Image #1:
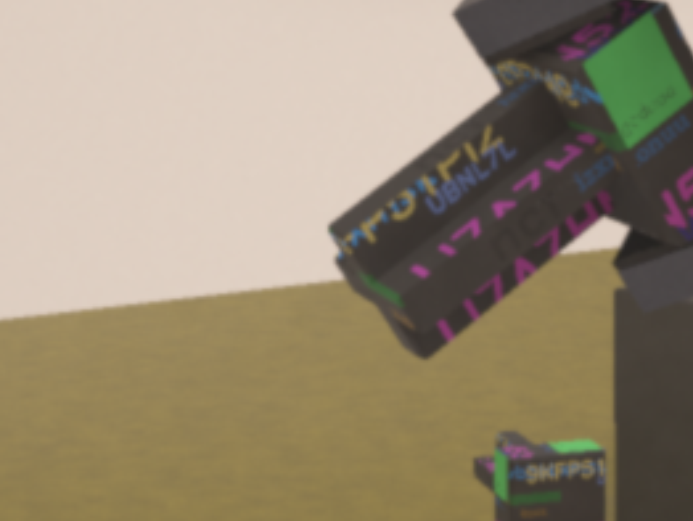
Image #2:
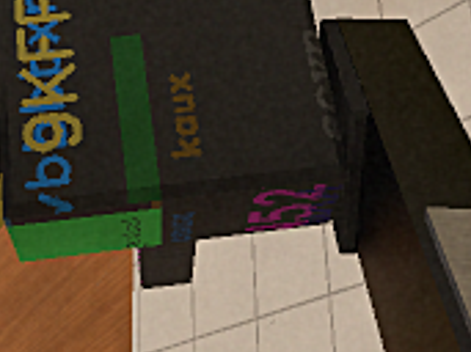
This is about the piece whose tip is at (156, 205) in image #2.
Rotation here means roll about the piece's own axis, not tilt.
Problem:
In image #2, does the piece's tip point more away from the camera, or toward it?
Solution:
Away
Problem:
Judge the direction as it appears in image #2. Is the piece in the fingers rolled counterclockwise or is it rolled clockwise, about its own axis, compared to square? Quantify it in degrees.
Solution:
8° counterclockwise
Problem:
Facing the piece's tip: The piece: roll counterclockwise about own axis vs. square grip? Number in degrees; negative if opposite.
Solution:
-8
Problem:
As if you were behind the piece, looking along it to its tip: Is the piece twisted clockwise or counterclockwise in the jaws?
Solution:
Counterclockwise
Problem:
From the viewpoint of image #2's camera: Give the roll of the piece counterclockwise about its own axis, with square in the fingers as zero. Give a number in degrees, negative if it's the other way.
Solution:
8
